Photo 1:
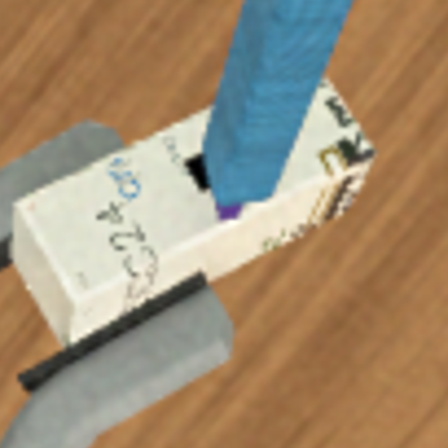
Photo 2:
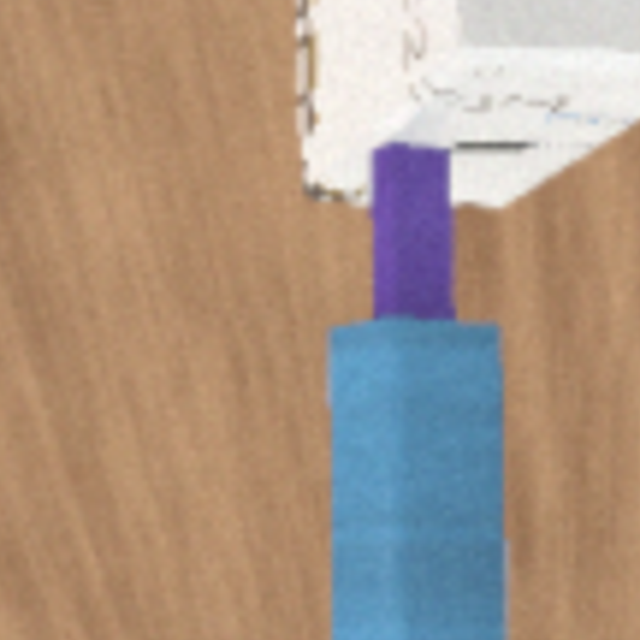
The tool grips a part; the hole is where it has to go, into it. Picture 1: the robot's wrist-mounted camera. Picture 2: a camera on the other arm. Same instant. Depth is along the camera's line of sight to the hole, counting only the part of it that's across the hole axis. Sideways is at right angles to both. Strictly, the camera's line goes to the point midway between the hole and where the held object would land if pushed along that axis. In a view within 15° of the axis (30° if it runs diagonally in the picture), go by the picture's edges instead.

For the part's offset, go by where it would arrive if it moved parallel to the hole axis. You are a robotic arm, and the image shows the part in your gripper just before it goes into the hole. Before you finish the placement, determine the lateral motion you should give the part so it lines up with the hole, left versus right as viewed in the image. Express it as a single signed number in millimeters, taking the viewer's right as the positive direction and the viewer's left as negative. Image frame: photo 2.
+4.1 mm
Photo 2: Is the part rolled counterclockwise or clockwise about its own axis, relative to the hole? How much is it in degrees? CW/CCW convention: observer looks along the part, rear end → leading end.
Unclear from this view: probably between 42 deg clockwise and 10 deg clockwise. I'd look again from closer, or from another side.
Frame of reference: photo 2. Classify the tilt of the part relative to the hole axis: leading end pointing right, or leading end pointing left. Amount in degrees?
0 deg
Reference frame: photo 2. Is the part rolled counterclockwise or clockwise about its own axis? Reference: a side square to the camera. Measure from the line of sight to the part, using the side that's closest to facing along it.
Clockwise
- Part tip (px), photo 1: (224, 205)
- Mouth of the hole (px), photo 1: (201, 172)
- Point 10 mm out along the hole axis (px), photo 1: (214, 129)
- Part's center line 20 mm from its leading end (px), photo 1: (255, 118)
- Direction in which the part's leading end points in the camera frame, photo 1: [0.05, 0.32, 0.95]
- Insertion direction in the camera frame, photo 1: [0.05, 0.32, 0.95]
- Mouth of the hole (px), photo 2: (490, 146)
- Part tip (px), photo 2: (409, 148)
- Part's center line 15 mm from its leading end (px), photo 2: (417, 445)
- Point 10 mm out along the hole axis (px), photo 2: (496, 342)
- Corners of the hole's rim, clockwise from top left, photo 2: (449, 150), (460, 141), (531, 143), (519, 152)
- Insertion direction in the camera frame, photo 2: [0.00, -1.00, 0.05]
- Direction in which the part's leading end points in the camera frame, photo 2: [0.00, -1.00, 0.05]
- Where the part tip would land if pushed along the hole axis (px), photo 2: (409, 145)
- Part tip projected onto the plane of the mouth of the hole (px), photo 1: (224, 205)
